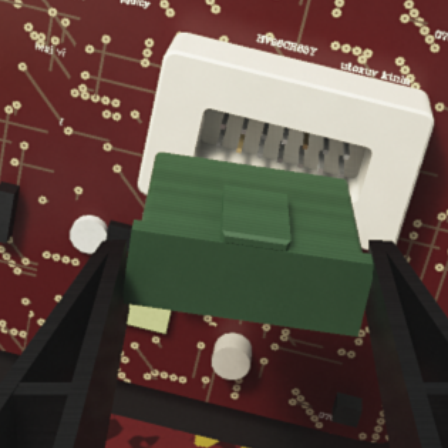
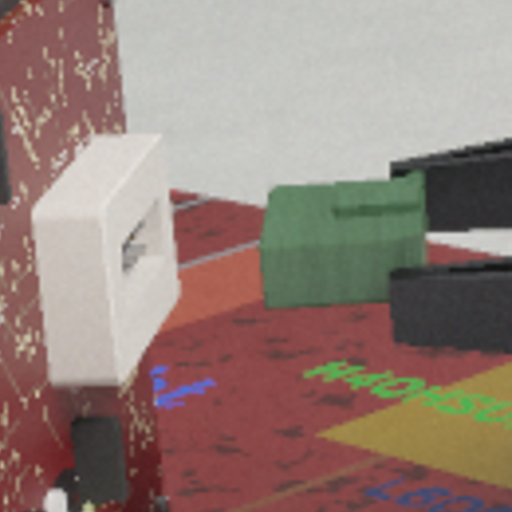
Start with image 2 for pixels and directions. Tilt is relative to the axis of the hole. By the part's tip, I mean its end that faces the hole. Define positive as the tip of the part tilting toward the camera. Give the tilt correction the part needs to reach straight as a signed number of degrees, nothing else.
-6

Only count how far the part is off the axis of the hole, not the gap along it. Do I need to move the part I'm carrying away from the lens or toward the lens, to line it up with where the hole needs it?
I need to move it away from the lens.

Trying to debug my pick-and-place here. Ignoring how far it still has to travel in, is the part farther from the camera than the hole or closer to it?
Closer

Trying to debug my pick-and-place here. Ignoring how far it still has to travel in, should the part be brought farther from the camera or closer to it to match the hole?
Farther
